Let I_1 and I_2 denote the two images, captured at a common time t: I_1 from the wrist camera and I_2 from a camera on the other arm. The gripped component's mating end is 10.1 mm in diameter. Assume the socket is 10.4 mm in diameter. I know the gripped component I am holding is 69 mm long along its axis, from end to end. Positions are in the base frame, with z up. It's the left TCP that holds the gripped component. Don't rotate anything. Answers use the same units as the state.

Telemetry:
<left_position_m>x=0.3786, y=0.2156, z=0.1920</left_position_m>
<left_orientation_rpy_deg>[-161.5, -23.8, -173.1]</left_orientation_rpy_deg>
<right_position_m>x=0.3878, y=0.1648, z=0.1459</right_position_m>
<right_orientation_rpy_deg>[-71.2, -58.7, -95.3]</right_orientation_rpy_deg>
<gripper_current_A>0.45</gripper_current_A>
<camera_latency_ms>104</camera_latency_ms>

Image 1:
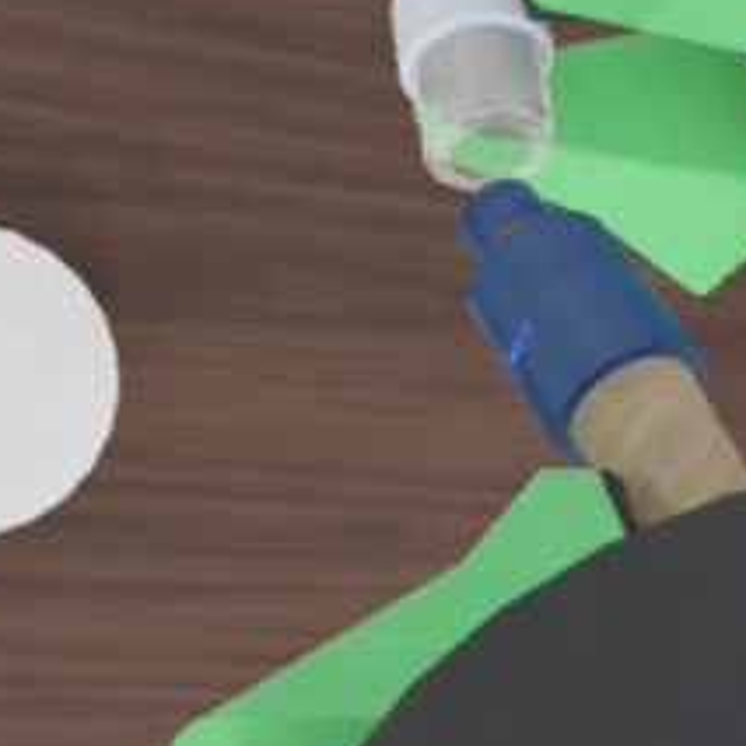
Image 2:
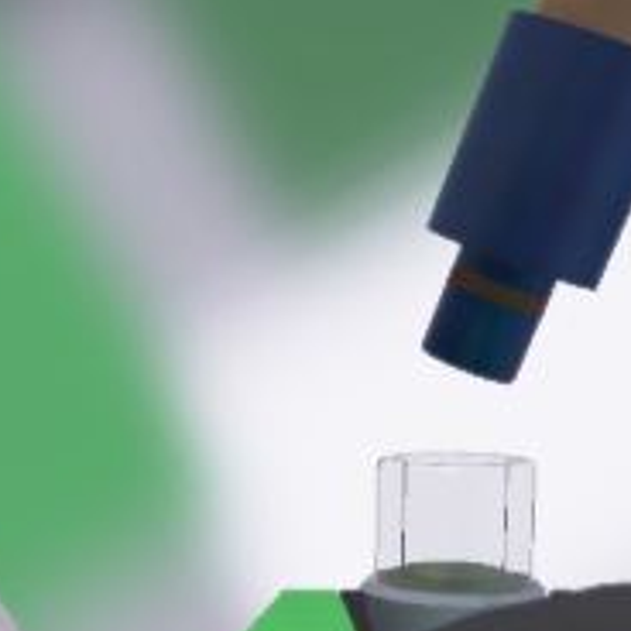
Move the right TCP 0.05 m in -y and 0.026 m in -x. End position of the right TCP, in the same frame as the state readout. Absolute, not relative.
x=0.3618, y=0.1148, z=0.1459
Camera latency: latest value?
104 ms
